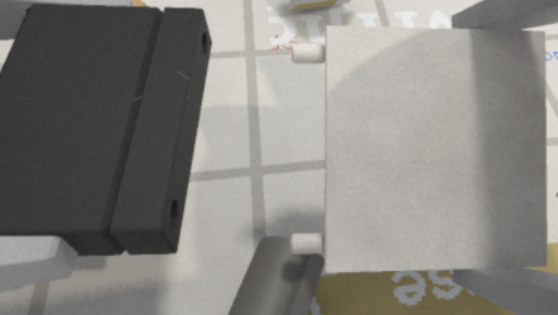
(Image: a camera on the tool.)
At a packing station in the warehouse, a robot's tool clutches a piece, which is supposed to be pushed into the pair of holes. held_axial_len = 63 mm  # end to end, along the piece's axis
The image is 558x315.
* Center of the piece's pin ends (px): [291, 148]
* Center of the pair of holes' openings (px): [191, 119]
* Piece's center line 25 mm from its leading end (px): [393, 148]
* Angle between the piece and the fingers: 57 deg
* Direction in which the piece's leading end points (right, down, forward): [-0.99, 0.00, -0.11]
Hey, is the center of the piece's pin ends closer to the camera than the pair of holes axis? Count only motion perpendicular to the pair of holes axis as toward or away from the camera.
No
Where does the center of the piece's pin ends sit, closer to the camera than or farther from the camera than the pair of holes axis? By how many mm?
6.6 mm farther
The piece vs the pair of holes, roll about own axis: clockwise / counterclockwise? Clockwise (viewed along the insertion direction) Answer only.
Counterclockwise
